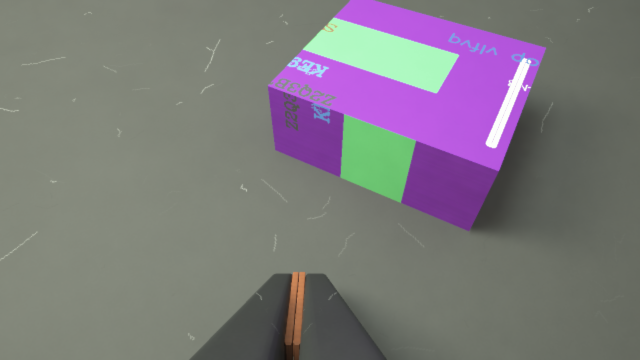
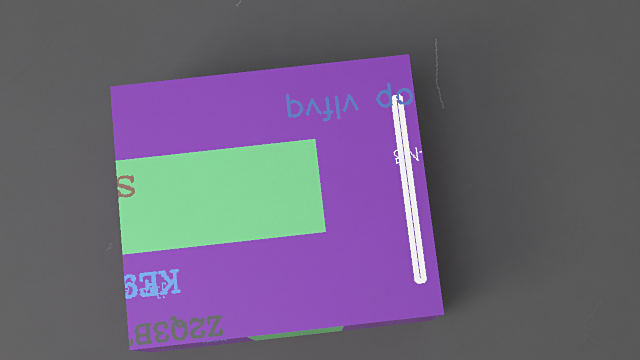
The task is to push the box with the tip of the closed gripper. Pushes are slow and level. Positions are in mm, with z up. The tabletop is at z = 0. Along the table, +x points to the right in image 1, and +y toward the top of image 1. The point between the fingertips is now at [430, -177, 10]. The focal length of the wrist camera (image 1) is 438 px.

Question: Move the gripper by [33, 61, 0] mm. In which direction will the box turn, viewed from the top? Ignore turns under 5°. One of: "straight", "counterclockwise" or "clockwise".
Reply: straight
